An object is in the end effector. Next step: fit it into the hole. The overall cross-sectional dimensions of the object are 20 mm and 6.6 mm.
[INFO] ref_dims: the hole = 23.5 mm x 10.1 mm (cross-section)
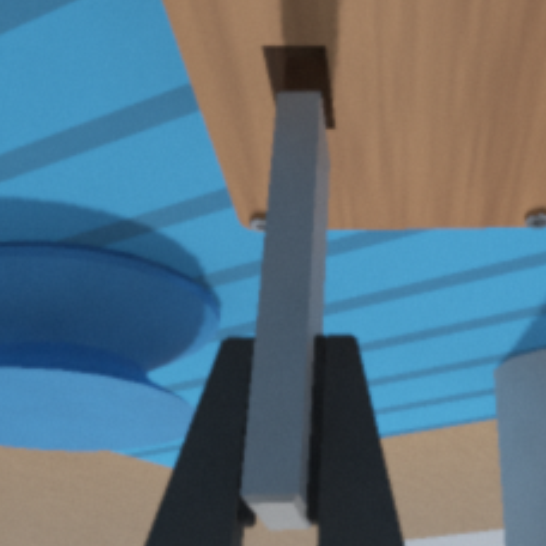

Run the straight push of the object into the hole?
Yes. It's lined up and straight, so push it straight in.

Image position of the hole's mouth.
[301, 90]

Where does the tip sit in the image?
[305, 125]

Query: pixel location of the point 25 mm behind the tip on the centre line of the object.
[296, 265]

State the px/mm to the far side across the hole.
3.6

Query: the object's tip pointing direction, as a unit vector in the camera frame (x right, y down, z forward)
[-0.03, -0.83, 0.55]

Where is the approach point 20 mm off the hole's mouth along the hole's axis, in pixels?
[294, 192]

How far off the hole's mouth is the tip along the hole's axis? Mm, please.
7.6 mm

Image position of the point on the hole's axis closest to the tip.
[298, 127]

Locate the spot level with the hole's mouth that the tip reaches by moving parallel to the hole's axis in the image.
[307, 88]

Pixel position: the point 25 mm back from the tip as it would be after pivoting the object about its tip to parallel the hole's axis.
[296, 265]
